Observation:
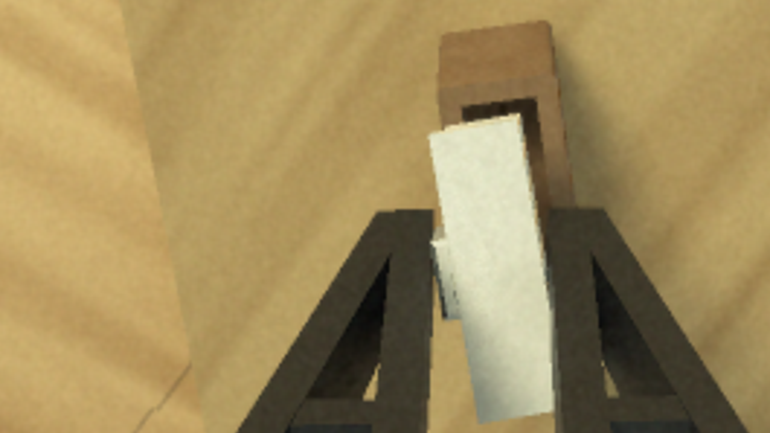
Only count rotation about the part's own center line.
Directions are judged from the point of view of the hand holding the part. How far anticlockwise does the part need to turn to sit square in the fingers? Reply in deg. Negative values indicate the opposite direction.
-10

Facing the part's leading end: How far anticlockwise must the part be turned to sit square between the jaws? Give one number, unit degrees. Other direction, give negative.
10

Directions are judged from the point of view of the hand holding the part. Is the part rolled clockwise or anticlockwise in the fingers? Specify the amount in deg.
10° anticlockwise
